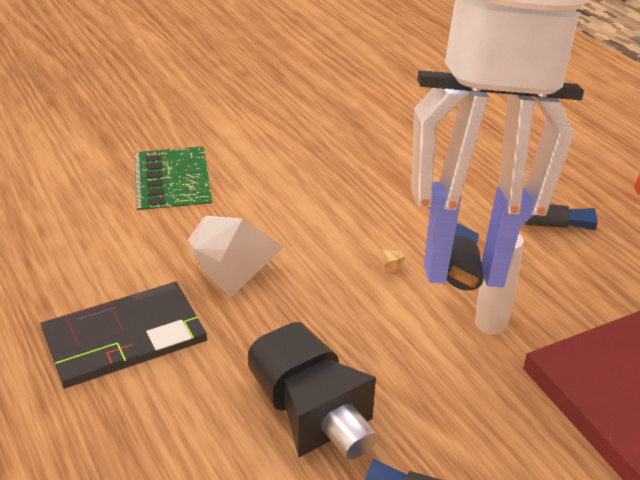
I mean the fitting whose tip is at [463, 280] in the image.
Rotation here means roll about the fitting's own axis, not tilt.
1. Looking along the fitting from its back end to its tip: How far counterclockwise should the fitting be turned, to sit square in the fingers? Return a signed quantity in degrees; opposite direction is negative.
-21
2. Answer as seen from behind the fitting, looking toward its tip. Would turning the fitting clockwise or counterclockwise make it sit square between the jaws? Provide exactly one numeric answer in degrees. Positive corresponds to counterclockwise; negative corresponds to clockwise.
-21
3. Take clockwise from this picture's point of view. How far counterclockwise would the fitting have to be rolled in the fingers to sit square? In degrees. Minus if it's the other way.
21
